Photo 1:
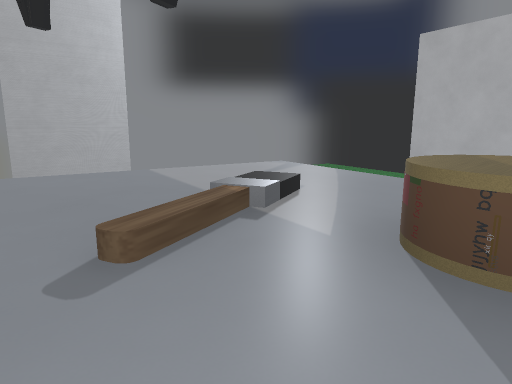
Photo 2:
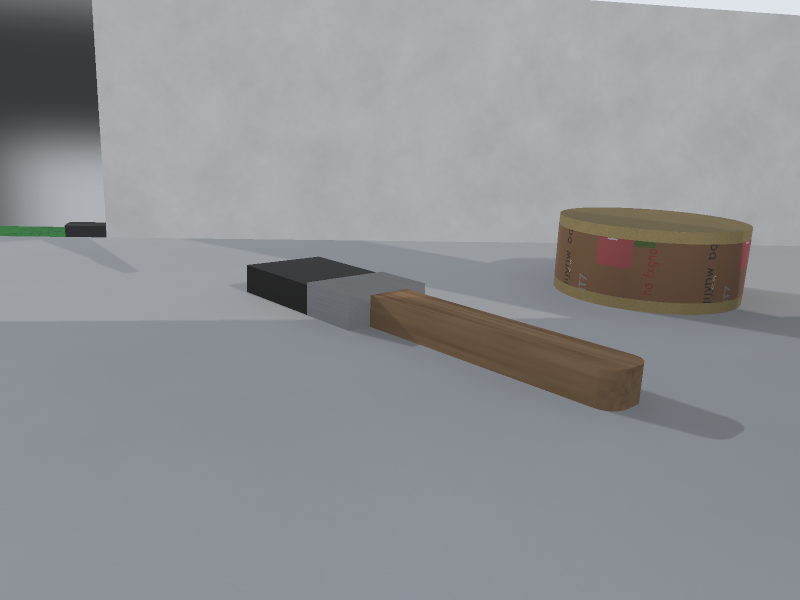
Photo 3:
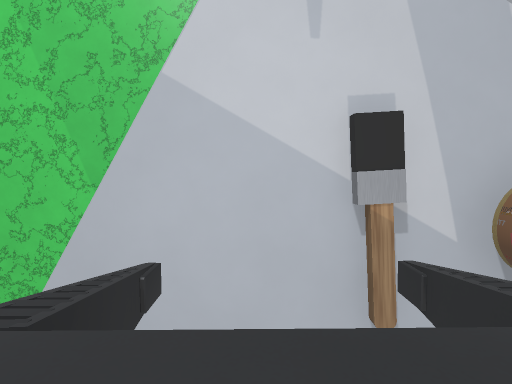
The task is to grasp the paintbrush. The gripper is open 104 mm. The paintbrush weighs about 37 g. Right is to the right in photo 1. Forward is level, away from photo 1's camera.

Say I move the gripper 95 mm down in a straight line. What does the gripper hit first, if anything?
Nothing
